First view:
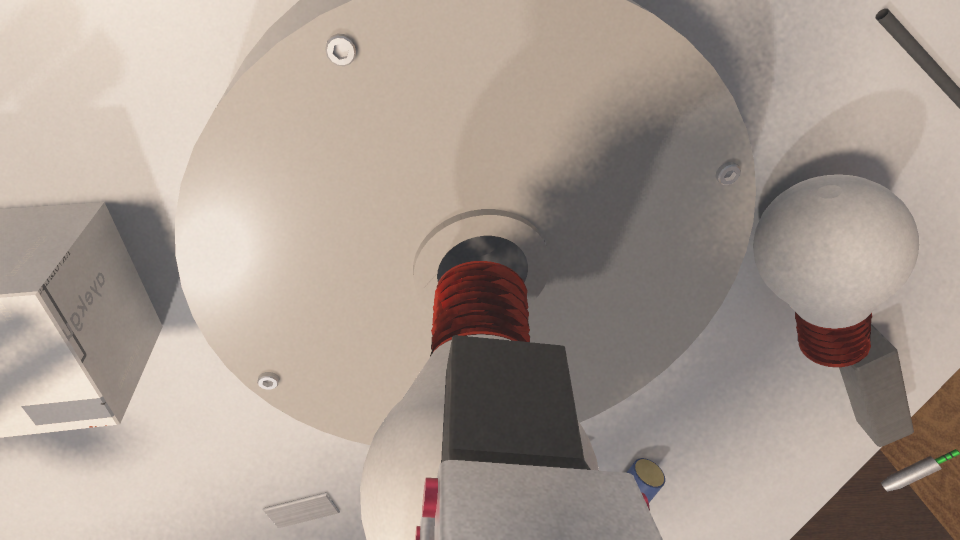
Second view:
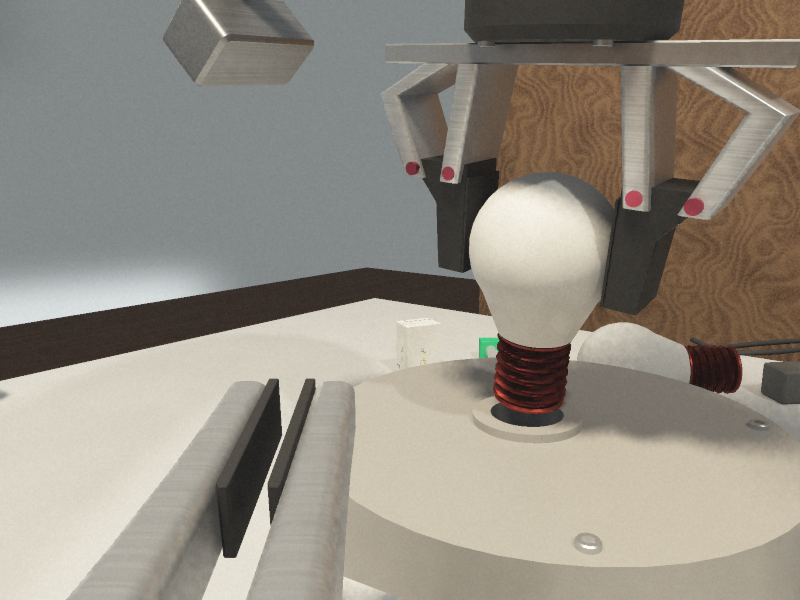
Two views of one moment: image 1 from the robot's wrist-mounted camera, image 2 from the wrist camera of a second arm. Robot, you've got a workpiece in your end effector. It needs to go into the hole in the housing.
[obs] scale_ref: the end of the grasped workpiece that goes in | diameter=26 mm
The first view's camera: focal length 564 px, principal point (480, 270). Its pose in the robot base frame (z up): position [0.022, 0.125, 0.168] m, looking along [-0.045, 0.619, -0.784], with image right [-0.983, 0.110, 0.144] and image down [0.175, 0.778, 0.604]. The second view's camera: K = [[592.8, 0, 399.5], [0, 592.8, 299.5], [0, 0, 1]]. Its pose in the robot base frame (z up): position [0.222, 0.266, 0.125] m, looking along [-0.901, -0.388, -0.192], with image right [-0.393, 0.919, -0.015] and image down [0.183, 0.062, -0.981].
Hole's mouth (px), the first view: (483, 273)
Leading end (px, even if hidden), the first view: (480, 291)
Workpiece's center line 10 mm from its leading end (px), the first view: (480, 318)
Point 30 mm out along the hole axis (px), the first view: (500, 348)
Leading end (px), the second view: (528, 396)
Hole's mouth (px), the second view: (526, 412)
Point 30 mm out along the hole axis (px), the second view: (528, 333)
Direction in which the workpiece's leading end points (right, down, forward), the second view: [-0.01, 0.93, 0.37]
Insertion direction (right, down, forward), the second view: [0.02, 0.98, 0.19]
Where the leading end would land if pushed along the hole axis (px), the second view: (527, 414)
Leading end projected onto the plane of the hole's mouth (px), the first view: (477, 276)
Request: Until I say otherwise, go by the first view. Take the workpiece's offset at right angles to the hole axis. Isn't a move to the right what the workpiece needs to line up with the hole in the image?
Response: Yes
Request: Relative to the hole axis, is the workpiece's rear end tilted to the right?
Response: No
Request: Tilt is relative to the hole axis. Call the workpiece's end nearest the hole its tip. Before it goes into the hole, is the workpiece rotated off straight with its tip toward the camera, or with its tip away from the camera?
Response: It's rotated with its tip toward the camera.
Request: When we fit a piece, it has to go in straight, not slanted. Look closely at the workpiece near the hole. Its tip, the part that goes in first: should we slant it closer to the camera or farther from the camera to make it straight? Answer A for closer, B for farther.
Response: B
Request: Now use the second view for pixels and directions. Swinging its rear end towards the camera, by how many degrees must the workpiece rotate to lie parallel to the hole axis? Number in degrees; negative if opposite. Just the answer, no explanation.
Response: -10
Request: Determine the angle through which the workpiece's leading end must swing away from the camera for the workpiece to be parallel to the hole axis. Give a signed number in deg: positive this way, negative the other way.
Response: -10
